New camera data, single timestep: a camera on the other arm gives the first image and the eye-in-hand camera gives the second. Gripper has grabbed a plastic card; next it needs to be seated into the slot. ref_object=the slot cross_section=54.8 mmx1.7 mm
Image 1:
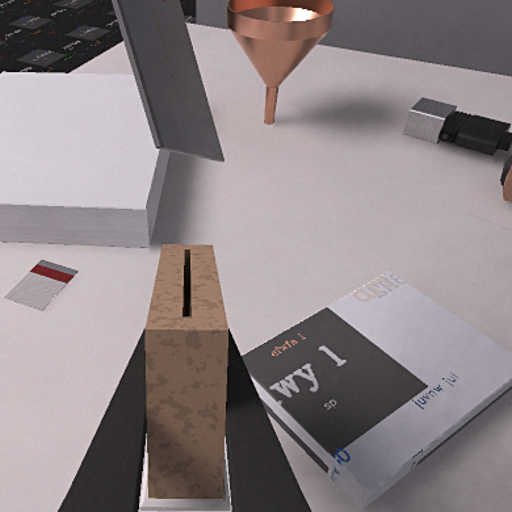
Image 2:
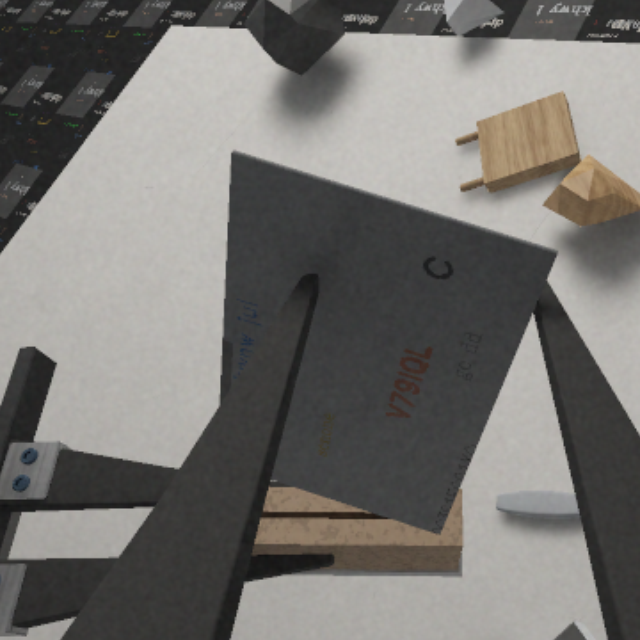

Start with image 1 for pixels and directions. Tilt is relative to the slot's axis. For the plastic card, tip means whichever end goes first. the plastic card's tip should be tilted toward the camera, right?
no
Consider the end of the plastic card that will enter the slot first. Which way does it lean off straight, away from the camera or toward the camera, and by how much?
Toward the camera, 11°
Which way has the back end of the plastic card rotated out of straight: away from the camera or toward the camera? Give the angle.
Away from the camera, 11°
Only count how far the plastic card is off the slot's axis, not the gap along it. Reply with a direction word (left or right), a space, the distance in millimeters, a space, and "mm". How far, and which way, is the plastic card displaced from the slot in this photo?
right 2 mm
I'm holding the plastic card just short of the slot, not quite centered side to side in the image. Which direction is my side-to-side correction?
Leftward.
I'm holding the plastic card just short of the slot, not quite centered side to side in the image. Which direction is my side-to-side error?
Rightward.
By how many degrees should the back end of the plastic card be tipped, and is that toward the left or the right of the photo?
17°, toward the right.
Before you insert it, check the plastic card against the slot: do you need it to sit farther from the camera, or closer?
Closer
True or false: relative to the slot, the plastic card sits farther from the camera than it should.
True
